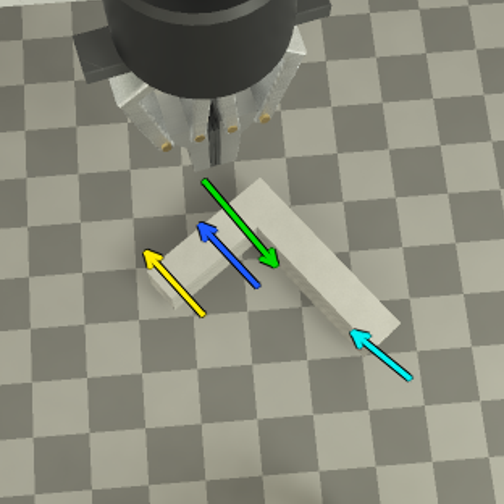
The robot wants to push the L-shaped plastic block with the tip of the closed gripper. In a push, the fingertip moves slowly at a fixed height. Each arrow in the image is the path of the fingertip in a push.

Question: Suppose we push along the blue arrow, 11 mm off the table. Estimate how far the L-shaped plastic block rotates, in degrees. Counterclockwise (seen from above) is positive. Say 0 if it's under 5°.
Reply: -21
